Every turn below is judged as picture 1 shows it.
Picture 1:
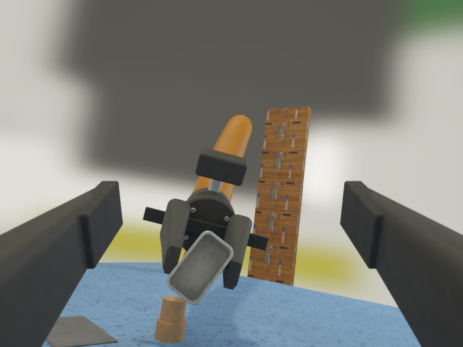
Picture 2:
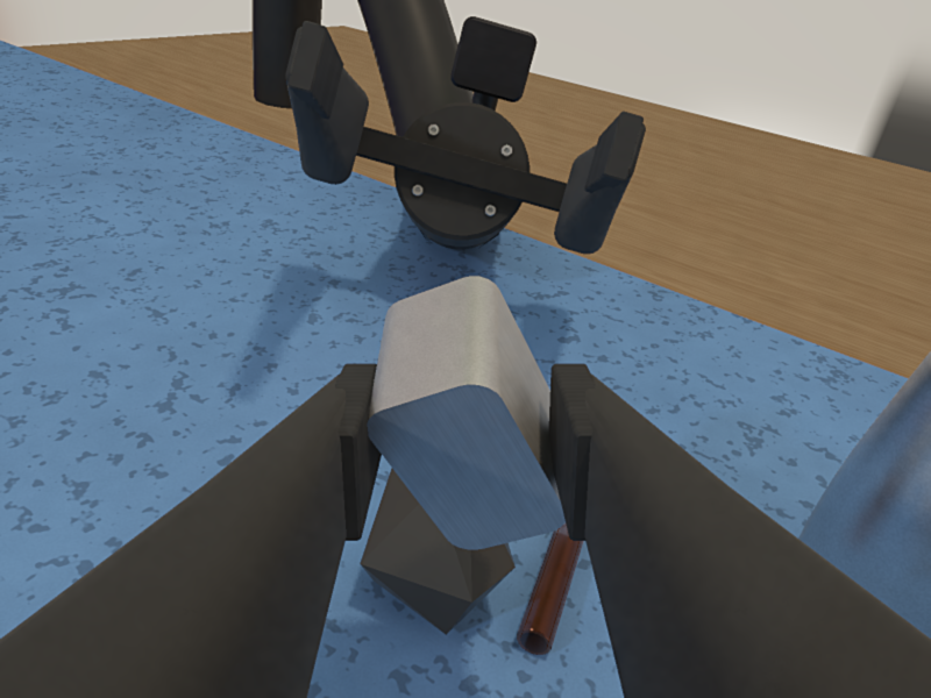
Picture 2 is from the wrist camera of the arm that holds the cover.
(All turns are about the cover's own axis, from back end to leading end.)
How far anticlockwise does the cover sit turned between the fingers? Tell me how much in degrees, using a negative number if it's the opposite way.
-24

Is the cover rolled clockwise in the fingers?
Yes
